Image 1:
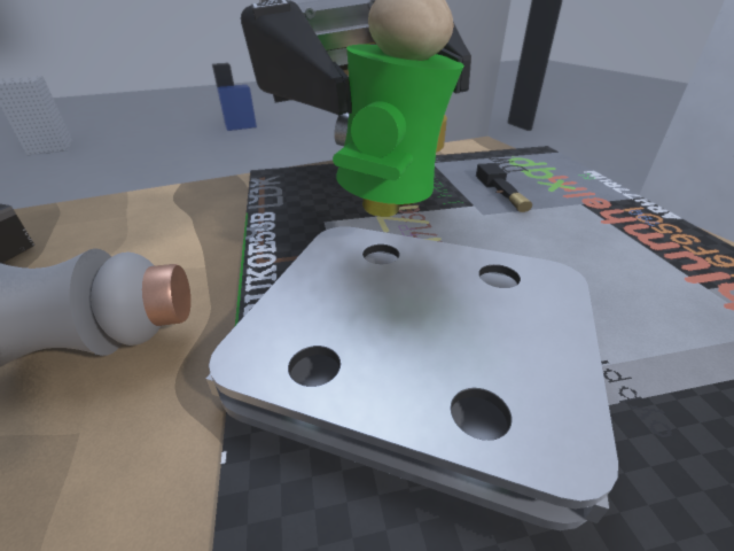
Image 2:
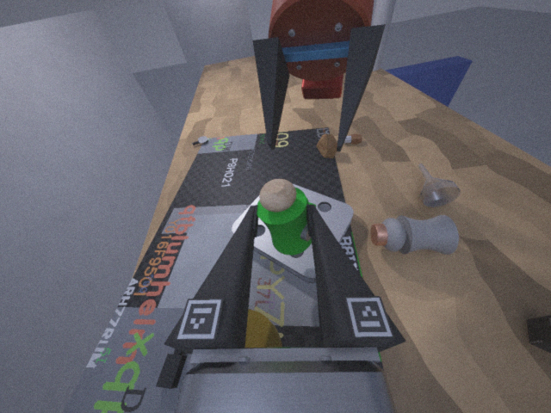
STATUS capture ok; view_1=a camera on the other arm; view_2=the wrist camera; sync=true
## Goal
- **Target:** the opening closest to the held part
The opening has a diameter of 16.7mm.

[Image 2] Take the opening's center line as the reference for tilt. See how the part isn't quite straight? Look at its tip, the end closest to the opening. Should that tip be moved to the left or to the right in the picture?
Left
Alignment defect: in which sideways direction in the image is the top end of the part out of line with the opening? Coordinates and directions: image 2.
Left
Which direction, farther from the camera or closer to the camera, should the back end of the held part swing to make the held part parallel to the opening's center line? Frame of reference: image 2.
closer
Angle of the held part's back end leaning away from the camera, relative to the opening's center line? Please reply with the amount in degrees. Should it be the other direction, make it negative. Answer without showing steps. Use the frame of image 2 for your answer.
4
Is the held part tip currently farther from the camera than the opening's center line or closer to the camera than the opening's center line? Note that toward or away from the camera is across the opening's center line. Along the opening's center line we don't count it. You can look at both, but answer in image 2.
closer
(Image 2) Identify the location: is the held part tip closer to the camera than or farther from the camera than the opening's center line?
closer
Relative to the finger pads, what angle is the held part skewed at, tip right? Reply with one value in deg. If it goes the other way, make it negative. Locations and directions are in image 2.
13
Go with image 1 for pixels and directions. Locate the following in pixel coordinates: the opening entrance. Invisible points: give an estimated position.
(381, 253)
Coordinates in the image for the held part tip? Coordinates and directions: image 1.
(380, 208)
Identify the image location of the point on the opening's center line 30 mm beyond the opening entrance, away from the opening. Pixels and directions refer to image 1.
(382, 193)
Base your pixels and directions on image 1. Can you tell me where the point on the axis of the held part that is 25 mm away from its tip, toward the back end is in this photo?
(389, 152)
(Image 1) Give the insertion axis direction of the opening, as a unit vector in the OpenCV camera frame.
[0.01, 0.81, 0.59]
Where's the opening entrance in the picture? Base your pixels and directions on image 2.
(296, 250)
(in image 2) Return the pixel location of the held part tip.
(294, 242)
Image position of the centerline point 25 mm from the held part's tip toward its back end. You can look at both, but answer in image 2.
(289, 228)
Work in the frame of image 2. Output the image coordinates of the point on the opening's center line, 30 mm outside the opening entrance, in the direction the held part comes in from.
(294, 236)
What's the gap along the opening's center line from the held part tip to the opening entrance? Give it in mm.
22.1 mm
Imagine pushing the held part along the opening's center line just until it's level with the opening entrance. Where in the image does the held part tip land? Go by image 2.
(296, 252)
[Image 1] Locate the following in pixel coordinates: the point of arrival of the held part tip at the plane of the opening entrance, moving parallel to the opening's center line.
(380, 251)
